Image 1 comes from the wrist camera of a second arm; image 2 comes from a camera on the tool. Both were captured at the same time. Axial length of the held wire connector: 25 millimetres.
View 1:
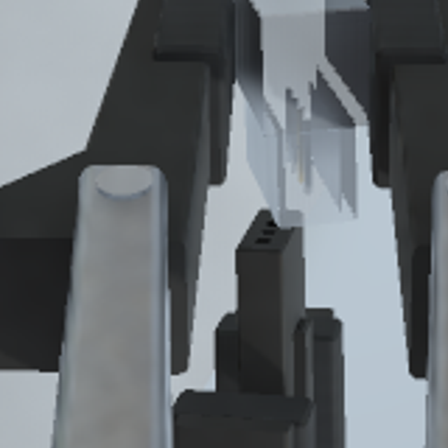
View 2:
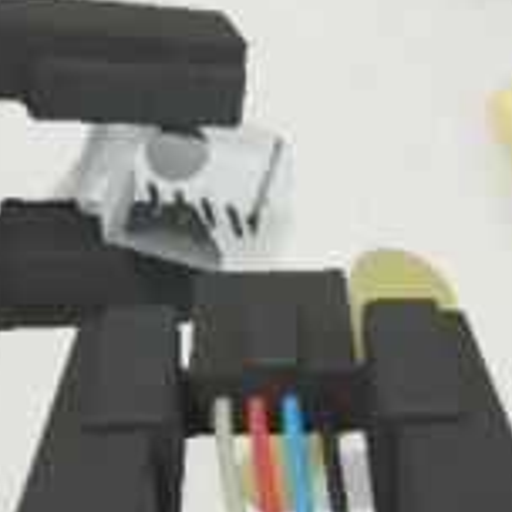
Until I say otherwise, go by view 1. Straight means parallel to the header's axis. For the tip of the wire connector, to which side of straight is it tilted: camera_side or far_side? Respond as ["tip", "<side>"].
["tip", "far_side"]
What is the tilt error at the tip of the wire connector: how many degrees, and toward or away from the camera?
8° away from the camera
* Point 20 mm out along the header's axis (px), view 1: [303, 353]
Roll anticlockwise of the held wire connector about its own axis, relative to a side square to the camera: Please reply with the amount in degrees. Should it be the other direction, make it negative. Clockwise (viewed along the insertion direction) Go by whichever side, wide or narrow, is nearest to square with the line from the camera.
11
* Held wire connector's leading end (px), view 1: [270, 228]
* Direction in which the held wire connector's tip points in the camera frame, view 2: [0.00, -0.30, 0.95]
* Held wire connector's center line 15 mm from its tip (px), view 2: [272, 357]
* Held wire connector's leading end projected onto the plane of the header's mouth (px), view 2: [259, 264]
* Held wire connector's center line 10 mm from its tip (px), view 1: [272, 312]
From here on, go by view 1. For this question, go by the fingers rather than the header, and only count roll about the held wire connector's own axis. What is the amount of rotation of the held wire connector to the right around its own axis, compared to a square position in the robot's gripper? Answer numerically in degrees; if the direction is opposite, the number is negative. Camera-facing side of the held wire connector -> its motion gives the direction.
0
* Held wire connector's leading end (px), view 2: [270, 294]
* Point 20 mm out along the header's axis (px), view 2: [225, 307]
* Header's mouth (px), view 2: [200, 228]
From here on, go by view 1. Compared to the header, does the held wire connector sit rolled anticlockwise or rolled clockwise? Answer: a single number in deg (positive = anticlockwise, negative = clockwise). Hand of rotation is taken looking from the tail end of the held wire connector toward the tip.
22
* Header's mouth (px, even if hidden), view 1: [299, 189]
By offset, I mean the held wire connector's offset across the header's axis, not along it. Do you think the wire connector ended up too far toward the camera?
No
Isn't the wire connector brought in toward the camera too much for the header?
No
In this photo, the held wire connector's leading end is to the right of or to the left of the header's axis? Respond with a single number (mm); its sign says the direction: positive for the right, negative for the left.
-3
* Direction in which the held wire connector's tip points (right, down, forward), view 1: [-0.03, -1.00, -0.07]
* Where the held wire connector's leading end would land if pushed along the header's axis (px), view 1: [268, 164]
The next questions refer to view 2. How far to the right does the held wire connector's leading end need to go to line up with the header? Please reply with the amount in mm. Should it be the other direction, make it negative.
-5
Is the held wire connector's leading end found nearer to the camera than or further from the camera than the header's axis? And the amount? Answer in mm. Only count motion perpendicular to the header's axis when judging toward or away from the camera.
Further, 6 mm
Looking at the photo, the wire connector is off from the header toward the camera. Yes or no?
No
